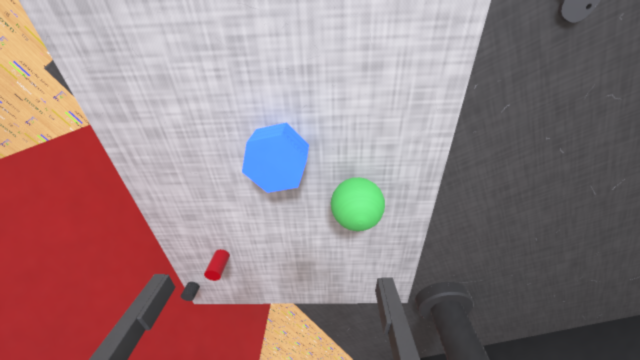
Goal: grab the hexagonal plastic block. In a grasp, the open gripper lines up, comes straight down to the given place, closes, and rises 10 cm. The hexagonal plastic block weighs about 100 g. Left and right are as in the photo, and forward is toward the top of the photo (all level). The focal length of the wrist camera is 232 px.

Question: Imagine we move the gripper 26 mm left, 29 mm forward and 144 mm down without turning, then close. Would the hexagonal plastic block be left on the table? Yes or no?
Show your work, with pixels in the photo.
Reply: Open fingertips: (218, 130) and (325, 131)
Their height above the table: 22 mm
Way in: clear.
The fingers overlap it by 14 mm from their tips.
They only catch its edge, so the first finger pushes it aside.
Answer: Yes
